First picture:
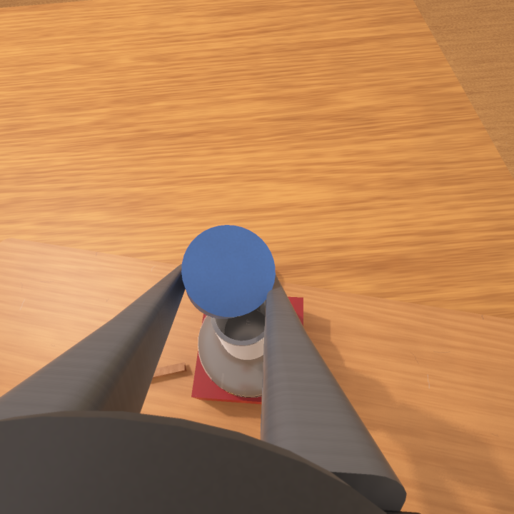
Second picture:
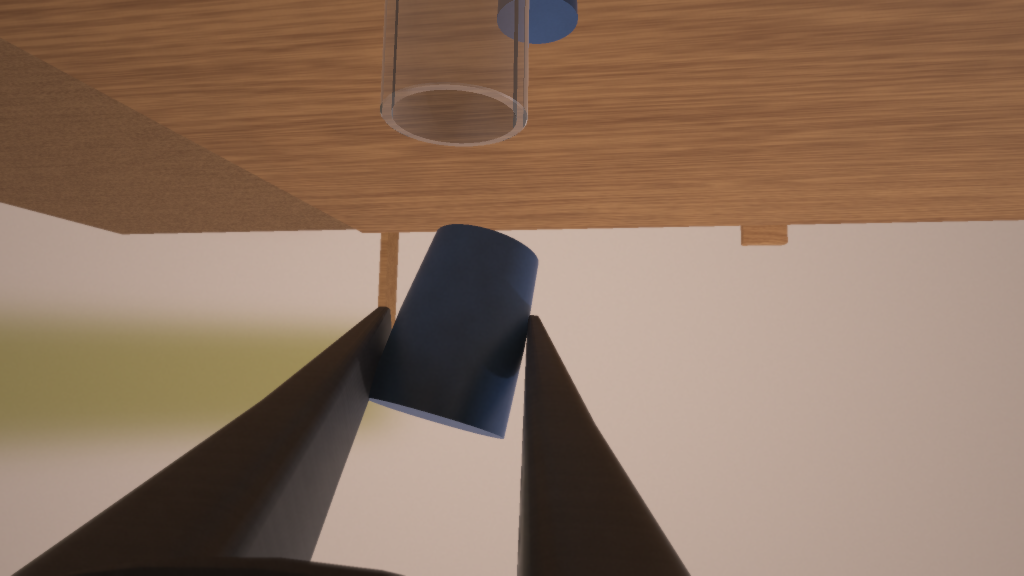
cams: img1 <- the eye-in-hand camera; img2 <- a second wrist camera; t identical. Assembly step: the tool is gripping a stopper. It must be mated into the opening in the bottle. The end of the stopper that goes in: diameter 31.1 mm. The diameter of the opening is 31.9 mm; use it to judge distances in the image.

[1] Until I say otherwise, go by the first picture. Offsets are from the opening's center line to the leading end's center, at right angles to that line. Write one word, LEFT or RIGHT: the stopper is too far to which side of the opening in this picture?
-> LEFT
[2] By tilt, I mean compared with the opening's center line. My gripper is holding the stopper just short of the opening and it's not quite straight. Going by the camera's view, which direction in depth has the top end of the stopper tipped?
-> Toward the camera
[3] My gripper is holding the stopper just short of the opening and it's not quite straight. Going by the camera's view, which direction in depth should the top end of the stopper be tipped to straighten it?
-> Away from the camera
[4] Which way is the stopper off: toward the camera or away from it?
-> Away from the camera, 3.8 mm.
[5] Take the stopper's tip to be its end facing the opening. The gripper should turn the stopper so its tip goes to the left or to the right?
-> So the tip goes to the right.
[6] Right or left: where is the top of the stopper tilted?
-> right
